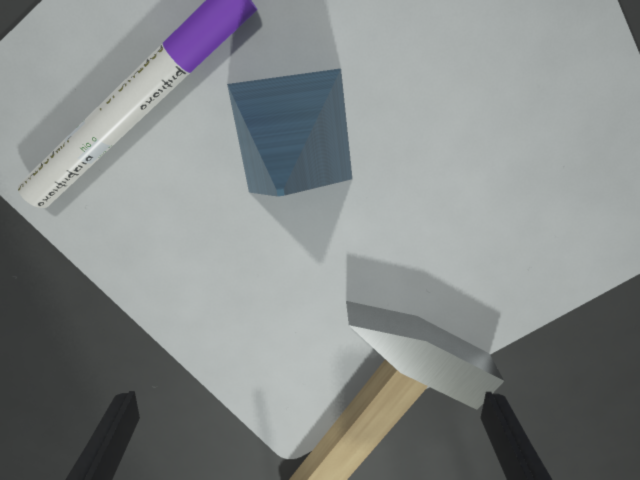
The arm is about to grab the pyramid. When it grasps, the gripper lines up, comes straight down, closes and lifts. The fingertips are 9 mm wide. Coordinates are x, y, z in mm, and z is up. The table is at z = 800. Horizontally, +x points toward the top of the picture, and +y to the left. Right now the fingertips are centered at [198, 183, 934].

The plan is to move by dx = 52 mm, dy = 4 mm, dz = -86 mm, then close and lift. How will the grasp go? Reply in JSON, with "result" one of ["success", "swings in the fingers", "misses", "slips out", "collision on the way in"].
{"result": "success"}
